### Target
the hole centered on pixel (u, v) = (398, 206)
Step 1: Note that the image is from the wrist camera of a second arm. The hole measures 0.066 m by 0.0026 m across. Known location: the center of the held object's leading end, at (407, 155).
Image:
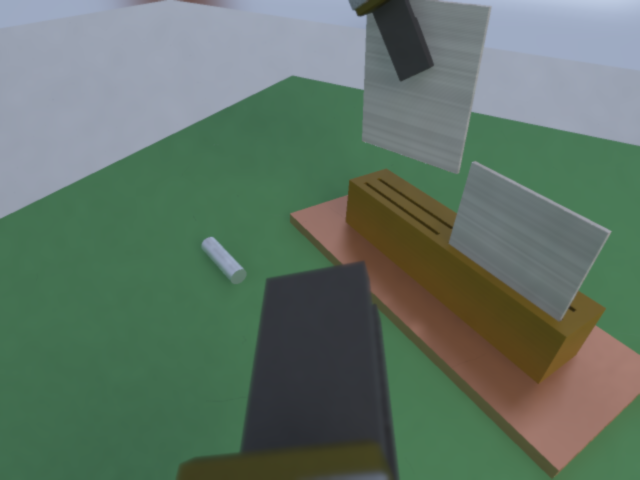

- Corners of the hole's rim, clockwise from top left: (363, 183), (366, 182), (439, 233), (436, 234)
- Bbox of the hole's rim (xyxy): [363, 182, 439, 234]
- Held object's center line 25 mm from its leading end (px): (411, 114)
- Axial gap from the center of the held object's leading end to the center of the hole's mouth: 28.6 mm
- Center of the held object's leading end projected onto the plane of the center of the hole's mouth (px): (399, 197)
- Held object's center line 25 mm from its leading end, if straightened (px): (414, 114)
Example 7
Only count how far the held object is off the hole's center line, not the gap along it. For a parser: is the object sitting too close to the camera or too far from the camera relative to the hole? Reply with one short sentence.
It is too far from the camera.
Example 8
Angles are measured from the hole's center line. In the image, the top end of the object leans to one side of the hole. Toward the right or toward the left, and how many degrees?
Toward the left, 4°
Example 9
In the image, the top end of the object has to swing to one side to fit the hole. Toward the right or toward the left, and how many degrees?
Toward the right, 4°
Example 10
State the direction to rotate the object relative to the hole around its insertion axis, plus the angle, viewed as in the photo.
clockwise, 14°
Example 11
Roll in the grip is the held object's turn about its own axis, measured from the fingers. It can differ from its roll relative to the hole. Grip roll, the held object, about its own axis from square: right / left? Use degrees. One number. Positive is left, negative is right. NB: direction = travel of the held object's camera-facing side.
6
